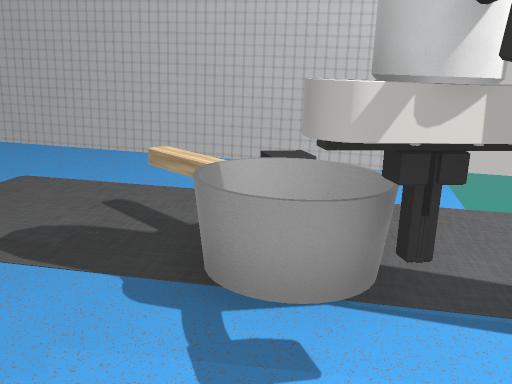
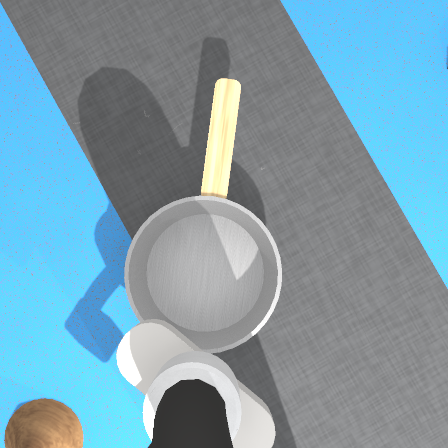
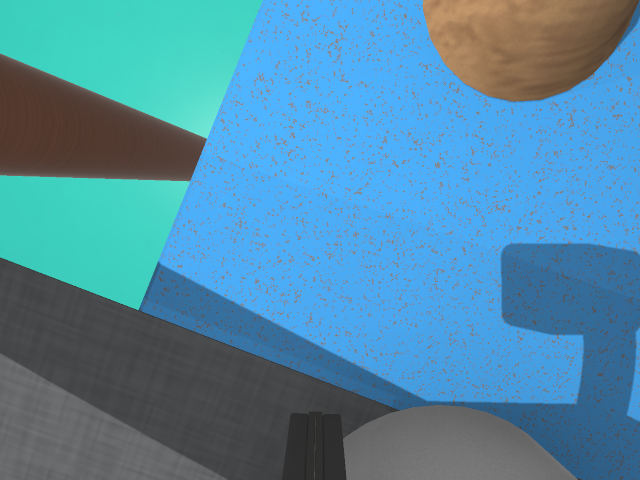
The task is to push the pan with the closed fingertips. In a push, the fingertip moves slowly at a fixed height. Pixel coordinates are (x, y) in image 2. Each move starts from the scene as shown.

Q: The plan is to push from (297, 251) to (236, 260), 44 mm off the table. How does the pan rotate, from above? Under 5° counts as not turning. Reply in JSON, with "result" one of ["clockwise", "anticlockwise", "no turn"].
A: {"result": "no turn"}

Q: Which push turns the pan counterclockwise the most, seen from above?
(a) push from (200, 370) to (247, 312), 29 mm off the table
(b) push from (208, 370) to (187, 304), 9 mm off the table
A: (a)

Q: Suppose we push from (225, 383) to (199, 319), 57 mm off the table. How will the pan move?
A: It slides, and turns clockwise by about 10° (seen from above).
